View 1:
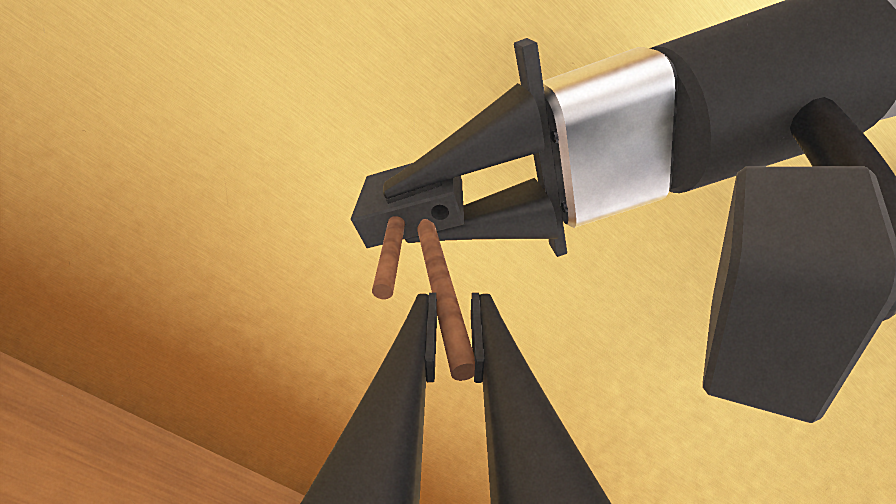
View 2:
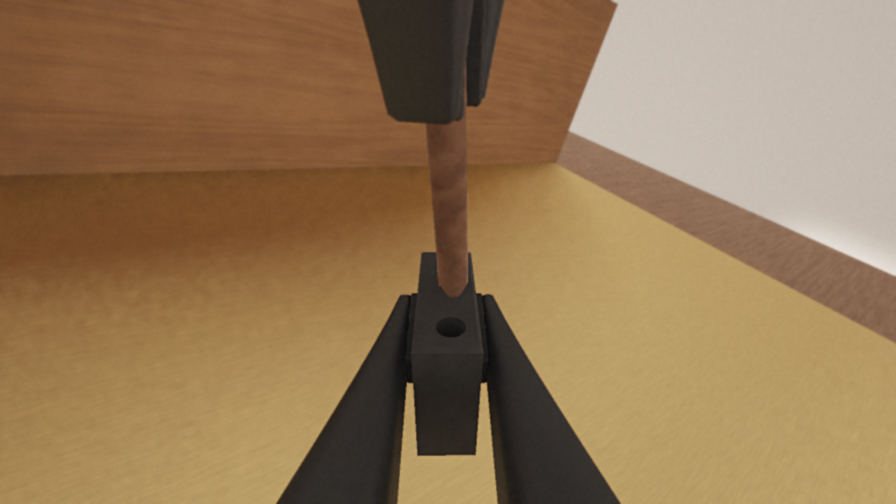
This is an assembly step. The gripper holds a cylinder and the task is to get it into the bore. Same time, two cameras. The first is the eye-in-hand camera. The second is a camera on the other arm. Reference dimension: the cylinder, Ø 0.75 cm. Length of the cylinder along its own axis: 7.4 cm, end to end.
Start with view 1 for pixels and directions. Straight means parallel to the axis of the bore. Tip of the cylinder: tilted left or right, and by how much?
Left by 11°
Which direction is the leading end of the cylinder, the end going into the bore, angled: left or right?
left
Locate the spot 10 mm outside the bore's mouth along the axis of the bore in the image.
(439, 225)
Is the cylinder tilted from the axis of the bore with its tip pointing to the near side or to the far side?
Far side
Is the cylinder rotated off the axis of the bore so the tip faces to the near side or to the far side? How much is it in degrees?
Far side, 2°
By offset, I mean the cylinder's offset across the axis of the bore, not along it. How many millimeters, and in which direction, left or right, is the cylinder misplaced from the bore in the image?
6.1 mm, left
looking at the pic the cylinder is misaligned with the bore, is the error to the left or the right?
to the left
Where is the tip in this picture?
(424, 222)
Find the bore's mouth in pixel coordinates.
(439, 212)
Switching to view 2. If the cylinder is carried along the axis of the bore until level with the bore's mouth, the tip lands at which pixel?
(453, 311)
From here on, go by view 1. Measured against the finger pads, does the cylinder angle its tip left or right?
Left
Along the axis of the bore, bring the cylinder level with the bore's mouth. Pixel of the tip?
(425, 214)
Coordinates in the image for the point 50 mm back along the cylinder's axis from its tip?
(447, 307)
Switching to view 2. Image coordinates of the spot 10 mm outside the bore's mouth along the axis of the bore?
(451, 295)
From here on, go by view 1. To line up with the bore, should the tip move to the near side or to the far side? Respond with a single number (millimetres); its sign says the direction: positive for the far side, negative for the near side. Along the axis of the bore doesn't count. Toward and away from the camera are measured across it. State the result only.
-1.6
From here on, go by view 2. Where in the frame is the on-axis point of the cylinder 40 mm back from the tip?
(447, 150)
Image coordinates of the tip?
(453, 292)
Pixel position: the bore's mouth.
(450, 327)
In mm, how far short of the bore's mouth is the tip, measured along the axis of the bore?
6.4 mm
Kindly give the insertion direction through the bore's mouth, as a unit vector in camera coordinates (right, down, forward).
[-0.01, 0.86, 0.50]
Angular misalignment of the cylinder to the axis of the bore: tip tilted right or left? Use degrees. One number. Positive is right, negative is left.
3
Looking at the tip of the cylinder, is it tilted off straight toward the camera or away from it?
Away
